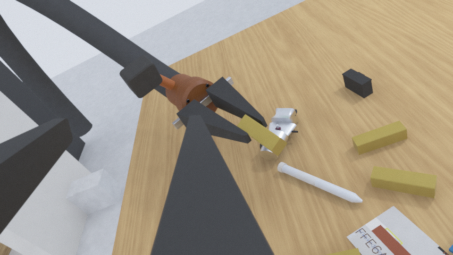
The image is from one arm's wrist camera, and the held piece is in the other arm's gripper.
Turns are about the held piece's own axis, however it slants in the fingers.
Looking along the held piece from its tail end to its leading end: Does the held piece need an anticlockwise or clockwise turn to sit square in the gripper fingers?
anticlockwise
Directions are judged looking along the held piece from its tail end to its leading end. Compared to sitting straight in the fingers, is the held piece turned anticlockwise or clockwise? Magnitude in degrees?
21° clockwise
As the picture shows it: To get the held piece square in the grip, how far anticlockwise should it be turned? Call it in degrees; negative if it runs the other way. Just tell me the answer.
-21
